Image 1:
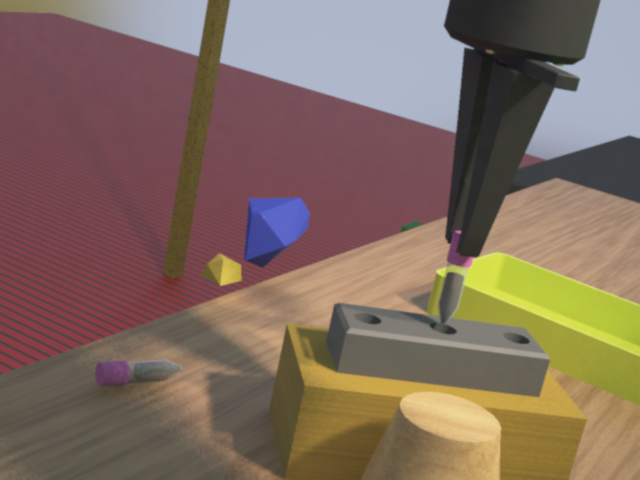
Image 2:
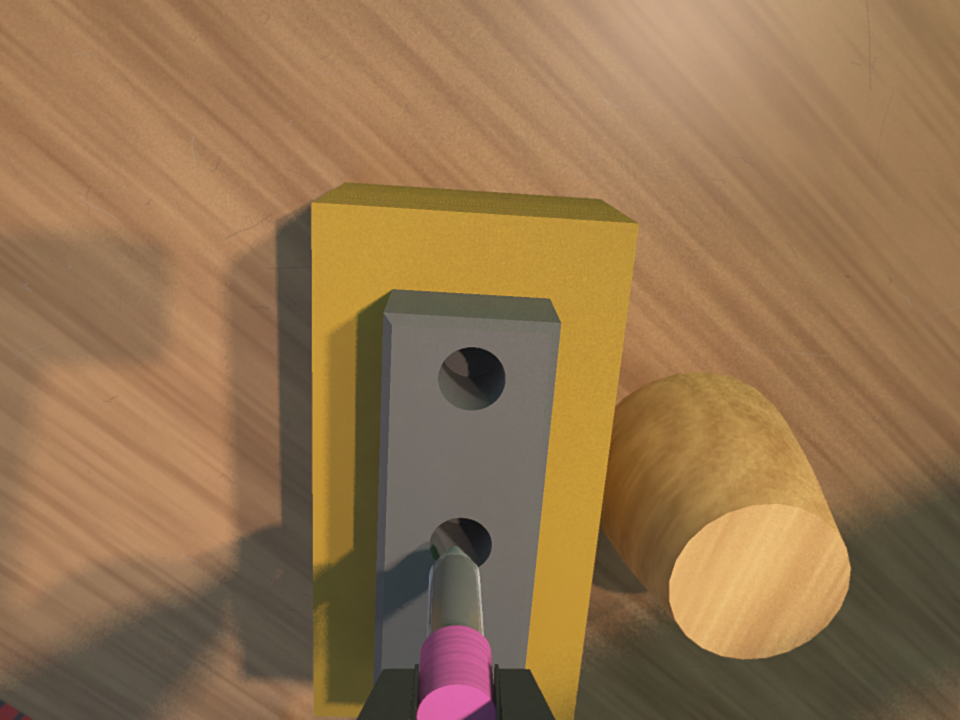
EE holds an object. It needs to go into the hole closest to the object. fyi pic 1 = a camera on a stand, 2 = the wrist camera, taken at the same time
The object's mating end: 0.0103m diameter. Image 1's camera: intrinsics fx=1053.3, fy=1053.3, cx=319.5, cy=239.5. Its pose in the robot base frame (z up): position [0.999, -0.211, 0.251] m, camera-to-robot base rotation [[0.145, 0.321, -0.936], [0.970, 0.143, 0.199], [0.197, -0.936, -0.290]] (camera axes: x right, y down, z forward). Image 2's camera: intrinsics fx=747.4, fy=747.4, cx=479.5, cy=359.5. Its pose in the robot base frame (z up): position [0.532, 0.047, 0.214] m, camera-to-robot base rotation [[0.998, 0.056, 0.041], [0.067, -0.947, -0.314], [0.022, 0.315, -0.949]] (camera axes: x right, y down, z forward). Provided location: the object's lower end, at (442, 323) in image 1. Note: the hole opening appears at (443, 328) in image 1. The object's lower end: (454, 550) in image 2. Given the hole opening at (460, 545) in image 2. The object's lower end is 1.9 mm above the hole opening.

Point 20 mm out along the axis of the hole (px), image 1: (452, 291)
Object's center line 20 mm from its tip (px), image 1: (452, 286)
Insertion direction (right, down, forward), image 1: [-0.20, 0.94, 0.29]
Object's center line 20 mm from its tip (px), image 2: (454, 609)
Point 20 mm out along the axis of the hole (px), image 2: (460, 602)
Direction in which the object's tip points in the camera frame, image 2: [-0.04, -0.31, 0.95]
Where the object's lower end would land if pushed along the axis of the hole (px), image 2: (454, 545)
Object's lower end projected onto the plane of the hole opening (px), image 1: (442, 327)
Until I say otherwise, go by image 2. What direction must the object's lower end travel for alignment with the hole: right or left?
Right
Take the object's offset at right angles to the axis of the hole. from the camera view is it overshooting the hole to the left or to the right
to the left
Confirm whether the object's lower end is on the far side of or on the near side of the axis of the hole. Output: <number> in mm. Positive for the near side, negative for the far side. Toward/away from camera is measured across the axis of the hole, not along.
-0.2
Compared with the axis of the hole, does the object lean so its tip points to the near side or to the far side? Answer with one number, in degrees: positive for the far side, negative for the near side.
0
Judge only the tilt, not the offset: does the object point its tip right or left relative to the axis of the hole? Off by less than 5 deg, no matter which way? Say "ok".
ok
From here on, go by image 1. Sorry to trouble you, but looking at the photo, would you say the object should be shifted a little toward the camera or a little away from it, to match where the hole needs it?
toward
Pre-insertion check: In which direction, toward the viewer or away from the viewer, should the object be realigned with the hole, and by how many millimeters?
Toward the viewer, 1.3 mm
